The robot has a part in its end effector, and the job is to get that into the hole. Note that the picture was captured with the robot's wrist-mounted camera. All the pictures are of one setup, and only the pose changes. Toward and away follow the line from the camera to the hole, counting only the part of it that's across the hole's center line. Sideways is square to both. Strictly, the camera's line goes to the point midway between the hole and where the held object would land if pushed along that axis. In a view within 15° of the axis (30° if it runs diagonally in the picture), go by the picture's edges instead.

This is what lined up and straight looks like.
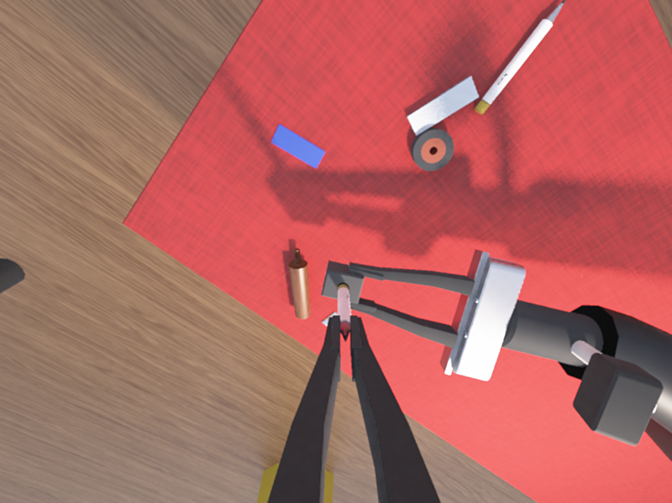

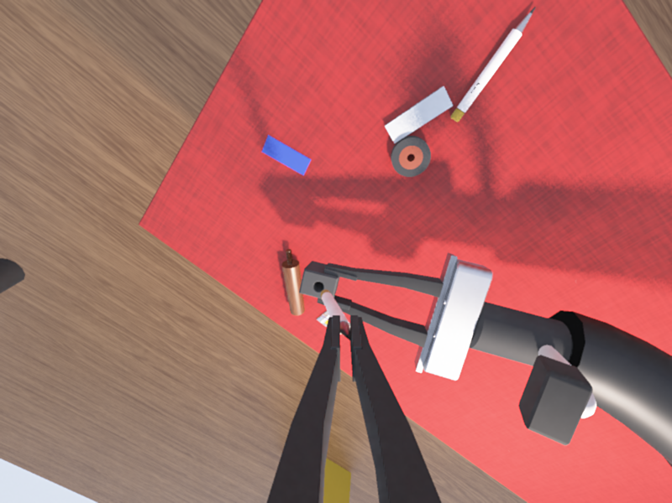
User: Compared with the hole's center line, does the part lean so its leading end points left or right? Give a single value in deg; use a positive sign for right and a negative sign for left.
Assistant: -13.0
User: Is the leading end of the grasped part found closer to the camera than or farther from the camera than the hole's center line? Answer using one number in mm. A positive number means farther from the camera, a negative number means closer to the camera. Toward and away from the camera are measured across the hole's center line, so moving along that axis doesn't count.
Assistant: -4.9

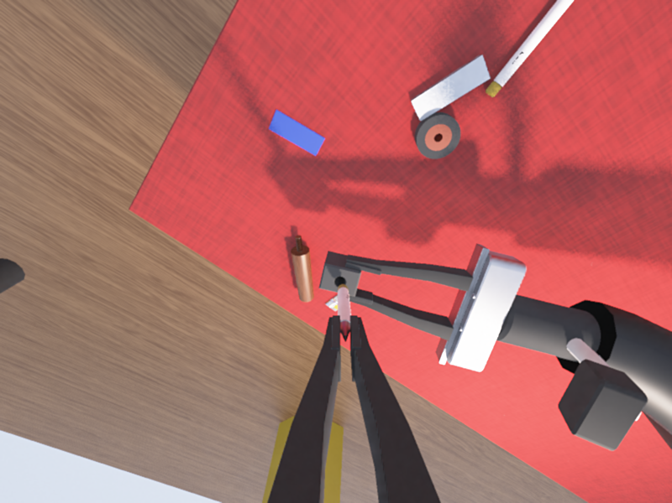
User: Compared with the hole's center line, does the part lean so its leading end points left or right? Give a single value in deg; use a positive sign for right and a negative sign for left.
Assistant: -2.1
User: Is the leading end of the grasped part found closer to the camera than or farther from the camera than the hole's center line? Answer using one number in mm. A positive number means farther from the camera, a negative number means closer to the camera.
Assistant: 3.8
